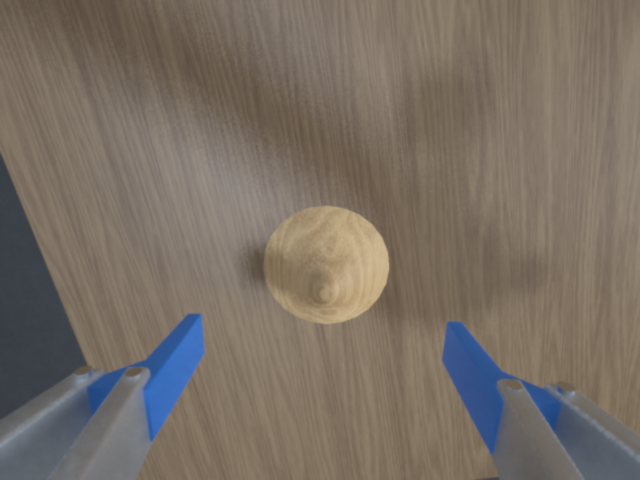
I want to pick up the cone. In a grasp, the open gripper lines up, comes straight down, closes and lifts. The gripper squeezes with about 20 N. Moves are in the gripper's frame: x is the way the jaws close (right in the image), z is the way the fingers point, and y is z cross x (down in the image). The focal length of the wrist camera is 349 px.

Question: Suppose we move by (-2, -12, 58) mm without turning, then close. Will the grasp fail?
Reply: Yes.
